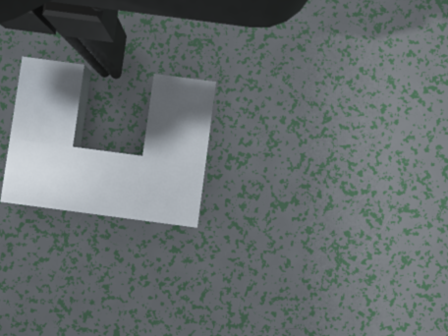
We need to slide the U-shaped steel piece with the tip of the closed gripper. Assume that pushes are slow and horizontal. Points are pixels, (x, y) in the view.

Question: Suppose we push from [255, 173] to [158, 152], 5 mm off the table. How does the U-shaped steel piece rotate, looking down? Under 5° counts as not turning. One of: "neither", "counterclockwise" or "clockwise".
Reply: neither
